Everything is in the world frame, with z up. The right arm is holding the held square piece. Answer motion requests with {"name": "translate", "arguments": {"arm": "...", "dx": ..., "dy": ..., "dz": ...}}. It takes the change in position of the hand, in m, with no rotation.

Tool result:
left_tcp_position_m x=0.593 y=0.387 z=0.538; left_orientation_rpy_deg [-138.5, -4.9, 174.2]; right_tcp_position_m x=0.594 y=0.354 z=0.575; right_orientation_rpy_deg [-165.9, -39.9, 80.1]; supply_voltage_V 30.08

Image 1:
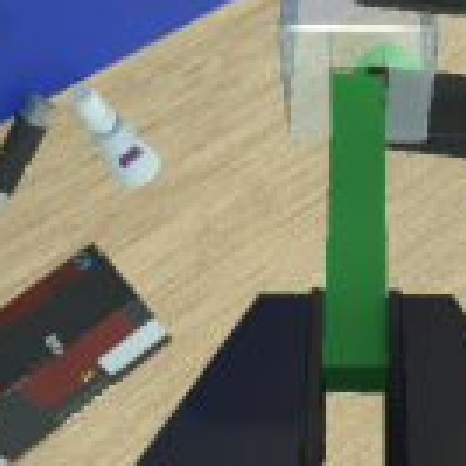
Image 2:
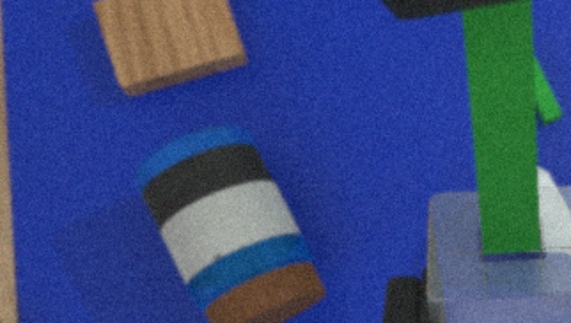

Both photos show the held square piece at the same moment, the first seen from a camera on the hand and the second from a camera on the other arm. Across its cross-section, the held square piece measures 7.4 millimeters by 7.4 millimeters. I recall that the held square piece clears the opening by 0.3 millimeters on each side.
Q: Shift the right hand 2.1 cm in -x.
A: {"name": "translate", "arguments": {"arm": "right", "dx": -0.021, "dy": 0.000, "dz": 0.000}}
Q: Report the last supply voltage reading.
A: 30.08 V
